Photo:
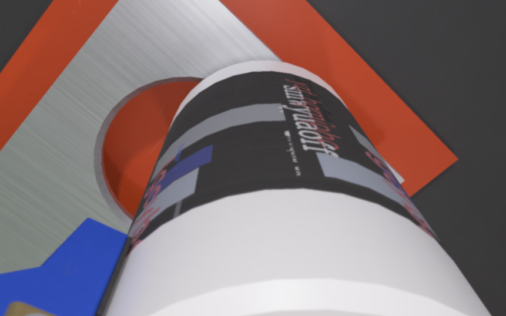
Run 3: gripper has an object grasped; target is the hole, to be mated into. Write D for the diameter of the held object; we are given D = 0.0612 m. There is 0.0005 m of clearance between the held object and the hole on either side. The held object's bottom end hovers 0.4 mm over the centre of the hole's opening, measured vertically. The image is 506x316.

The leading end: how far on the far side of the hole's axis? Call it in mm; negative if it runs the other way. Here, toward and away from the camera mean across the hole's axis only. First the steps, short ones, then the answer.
Leading end at (261,149), hole at (190,171)
Gap along the axis ≈ 0.4 mm
Pushed straight in, it lands at (261,149)
Its miss has a component of 27.6 px nearer to the camera
Scale that way ≈ 2.66 px/mm
Offset = 27.6 / 2.66 = 10.4 mm
Answer: -10.4

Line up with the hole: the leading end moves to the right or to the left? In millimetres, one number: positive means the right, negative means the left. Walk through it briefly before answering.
Leading end at (261,149), hole at (190,171)
Gap along the axis ≈ 0.4 mm
Pushed straight in, it lands at (261,149)
Its miss has a component of 68.4 px to the right
Scale that way ≈ 2.96 px/mm
Offset = 68.4 / 2.96 = 23.1 mm
Answer: -23.1

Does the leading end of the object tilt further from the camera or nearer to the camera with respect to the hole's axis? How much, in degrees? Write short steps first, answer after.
If it were straight, the object would be seen about 24° from end-on
It's seen about 25° from end-on
Its tail end leans 25 - 24 = 1° further from the camera, so its leading end points nearer to the camera
Answer: nearer, 1 degree

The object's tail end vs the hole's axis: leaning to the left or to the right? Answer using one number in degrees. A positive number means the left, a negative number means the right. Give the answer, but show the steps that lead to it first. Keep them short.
Leading end at (261,149)
50 mm back along its center line: (270,241)
If it were straight, that would be at (269,240)
The difference has a component of 1.5 px to the right
At about 4.38 px/mm, that's 1.5 / 4.38 = 0.3 mm
Its tail end leans asin(0.3 / 50) = 0° that way
Answer: 0
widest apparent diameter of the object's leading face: 172 px
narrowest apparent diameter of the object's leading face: 155 px
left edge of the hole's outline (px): (99,163)
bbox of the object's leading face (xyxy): [175, 65, 347, 221]
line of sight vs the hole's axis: 28 degrees
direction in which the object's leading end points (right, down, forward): [0.01, -0.40, 0.92]
